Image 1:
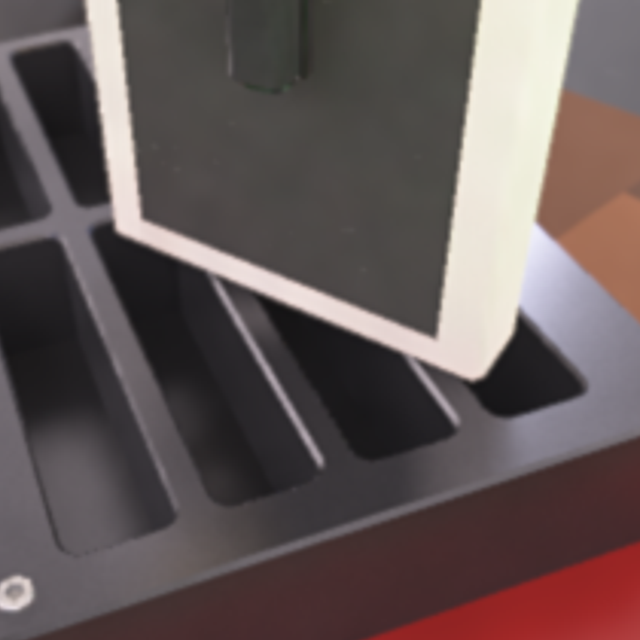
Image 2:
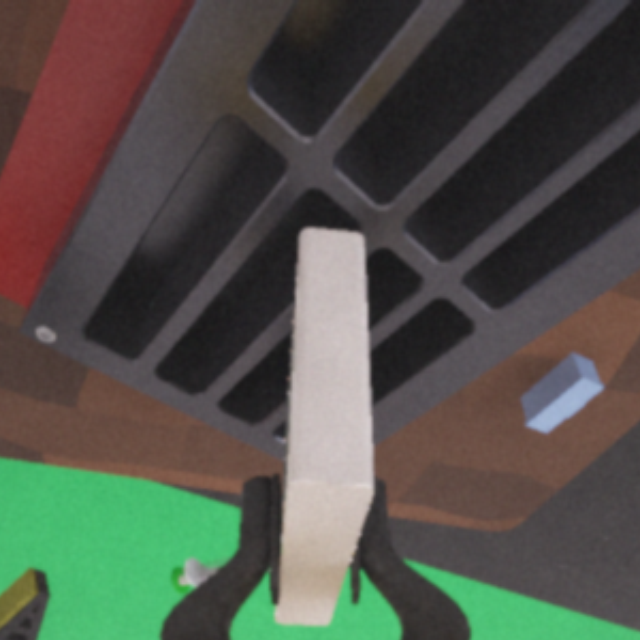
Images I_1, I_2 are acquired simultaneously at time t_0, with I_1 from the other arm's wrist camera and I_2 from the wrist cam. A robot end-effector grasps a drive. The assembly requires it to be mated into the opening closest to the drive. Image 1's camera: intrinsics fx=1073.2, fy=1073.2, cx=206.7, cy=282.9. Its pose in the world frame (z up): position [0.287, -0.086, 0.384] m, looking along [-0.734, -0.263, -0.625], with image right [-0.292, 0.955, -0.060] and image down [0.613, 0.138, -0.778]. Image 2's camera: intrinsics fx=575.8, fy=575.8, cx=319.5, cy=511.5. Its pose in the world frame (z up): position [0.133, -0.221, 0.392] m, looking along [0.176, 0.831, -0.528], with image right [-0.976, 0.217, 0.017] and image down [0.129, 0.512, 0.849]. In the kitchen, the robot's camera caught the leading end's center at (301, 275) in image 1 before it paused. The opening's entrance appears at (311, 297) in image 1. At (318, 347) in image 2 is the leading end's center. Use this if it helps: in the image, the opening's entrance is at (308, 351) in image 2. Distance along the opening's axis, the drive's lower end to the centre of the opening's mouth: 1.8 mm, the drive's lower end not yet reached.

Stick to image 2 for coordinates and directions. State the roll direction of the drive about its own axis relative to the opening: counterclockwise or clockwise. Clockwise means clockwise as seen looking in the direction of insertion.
counterclockwise

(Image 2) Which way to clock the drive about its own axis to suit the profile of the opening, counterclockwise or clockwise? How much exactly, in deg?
clockwise, 36°

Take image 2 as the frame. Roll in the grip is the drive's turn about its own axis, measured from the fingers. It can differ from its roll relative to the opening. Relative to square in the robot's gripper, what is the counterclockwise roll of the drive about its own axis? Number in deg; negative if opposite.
-6
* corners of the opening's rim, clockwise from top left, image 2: (215, 406), (382, 244), (426, 283), (256, 427)
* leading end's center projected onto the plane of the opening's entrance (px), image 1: (301, 284)

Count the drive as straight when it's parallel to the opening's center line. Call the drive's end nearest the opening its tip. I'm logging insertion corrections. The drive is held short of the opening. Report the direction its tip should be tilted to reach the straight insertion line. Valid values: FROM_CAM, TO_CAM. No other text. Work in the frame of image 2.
FROM_CAM

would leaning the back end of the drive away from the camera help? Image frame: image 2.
no

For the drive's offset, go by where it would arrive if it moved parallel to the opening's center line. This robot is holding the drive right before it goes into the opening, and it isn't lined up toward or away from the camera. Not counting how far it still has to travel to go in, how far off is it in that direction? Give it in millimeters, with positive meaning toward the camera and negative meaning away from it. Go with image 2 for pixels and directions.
+3.0 mm

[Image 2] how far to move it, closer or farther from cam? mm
farther, 3.0 mm
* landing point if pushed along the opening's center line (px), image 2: (318, 343)

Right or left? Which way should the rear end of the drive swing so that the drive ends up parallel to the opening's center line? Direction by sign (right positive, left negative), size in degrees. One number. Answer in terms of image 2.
2

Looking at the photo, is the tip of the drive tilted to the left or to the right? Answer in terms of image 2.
To the right.
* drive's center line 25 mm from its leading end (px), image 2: (316, 422)
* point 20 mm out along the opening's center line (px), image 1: (311, 194)
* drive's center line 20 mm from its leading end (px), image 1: (302, 174)

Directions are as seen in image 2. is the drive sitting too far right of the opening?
yes
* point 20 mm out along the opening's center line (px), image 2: (309, 407)
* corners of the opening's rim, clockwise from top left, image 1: (196, 197), (274, 178), (463, 430), (362, 462)
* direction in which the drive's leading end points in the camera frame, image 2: [0.01, -0.87, 0.50]

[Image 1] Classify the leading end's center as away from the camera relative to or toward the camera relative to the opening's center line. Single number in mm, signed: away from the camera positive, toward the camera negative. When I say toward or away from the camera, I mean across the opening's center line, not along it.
3.5
